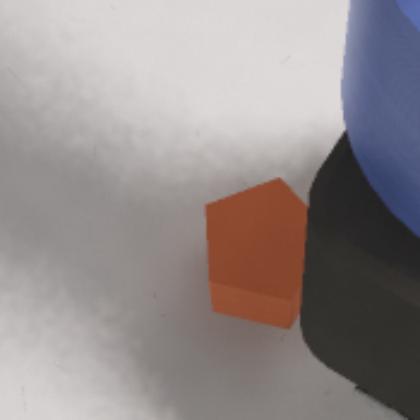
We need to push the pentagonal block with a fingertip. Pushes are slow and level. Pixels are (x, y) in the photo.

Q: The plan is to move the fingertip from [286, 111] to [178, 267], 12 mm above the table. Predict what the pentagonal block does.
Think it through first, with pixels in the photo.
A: In the photo, it goes mostly down.
The center of mass is at [263, 255].
The push's line passes left of the center of mass.
Pushing down, left of the center of mass, turns it counterclockwise.
Answer: It slides, and turns counterclockwise by about 35° (seen from above).
